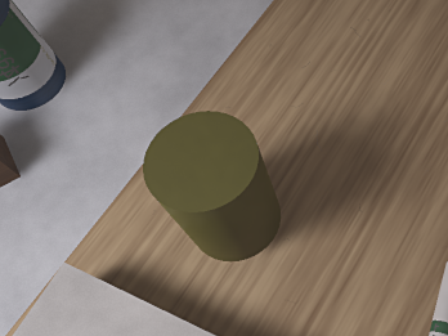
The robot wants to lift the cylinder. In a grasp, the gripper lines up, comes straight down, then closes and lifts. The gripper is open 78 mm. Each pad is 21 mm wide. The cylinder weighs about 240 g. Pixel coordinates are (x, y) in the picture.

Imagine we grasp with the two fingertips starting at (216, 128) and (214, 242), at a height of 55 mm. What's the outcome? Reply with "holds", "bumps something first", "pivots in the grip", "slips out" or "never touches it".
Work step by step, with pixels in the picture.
Way in: clear.
The fingers overlap it by 27 mm from their tips.
Width at the pads: 64 mm
Once gripped, the pads press on it head-on.
Weight: about 240 g
Center of mass: (220, 192), 1 mm horizontally from the middle of where it's gripped
The pads can hold that.
Answer: holds
